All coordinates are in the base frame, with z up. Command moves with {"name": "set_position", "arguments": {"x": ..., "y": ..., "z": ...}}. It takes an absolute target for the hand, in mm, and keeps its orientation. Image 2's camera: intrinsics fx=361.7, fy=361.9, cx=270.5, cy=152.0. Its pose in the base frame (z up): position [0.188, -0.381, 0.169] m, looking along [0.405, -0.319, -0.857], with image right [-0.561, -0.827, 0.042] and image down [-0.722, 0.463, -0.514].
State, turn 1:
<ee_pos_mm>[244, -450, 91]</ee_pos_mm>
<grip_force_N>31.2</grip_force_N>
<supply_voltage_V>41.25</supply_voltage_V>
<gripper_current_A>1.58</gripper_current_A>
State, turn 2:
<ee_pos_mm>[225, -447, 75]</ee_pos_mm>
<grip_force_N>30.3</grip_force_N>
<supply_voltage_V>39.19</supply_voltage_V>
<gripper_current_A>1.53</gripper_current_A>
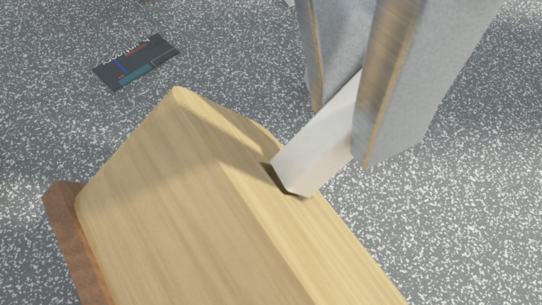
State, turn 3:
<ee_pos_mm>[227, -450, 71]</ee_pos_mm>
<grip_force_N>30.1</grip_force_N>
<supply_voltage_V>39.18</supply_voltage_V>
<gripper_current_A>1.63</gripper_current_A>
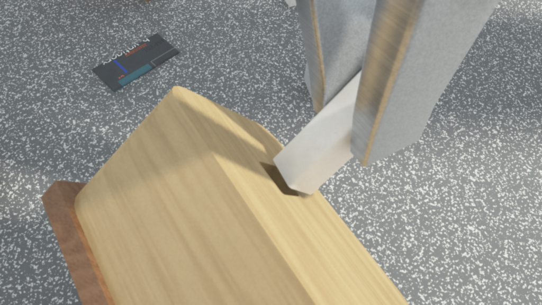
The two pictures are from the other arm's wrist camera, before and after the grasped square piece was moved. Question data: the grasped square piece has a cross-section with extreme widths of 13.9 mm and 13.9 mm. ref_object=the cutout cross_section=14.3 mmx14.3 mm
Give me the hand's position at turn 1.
[244, -450, 91]
